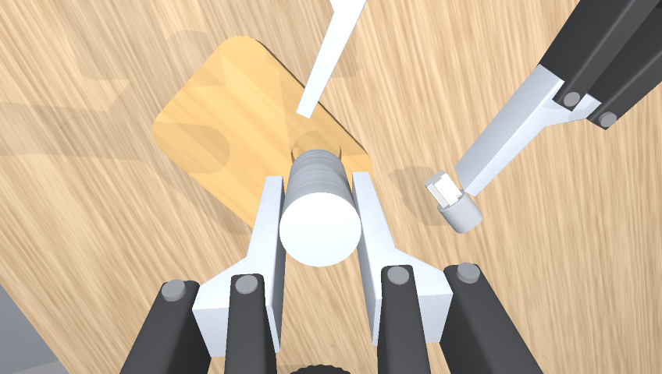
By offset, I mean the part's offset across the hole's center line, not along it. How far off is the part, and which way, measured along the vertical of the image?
1.6 mm toward the bottom
